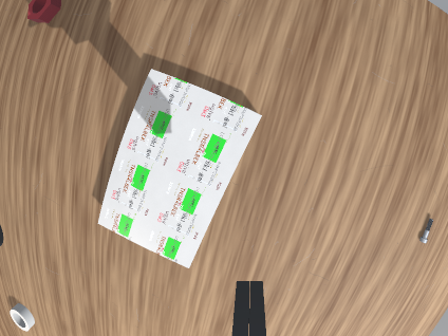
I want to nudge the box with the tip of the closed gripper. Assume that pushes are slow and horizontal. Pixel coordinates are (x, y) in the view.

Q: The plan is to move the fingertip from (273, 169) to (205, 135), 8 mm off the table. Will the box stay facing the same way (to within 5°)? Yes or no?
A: No
